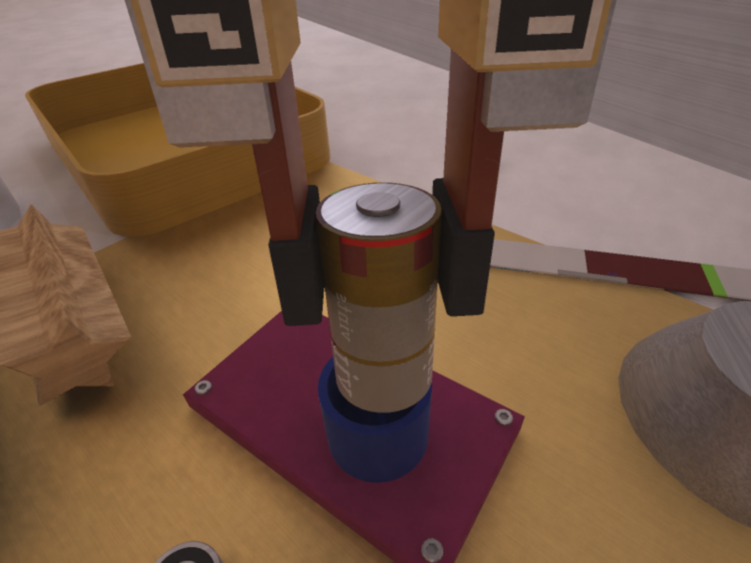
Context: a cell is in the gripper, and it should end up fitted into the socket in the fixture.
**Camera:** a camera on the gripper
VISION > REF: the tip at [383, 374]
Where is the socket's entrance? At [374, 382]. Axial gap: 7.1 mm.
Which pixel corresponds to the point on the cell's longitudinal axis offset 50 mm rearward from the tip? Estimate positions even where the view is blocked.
[378, 206]
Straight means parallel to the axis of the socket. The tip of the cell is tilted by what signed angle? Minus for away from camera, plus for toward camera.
+5°
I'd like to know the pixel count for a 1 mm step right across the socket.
3.5
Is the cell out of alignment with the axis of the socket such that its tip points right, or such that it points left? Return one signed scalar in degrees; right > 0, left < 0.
0
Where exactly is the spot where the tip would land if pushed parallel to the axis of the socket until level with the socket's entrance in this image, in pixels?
[384, 389]
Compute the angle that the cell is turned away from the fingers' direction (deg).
0°
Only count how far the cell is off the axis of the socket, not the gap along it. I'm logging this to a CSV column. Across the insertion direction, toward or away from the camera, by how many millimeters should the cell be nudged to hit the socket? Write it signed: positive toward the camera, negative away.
-3
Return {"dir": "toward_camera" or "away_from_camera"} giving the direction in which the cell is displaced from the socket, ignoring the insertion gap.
{"dir": "toward_camera"}
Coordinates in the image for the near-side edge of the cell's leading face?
[386, 413]
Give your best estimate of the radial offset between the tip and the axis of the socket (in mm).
4 mm
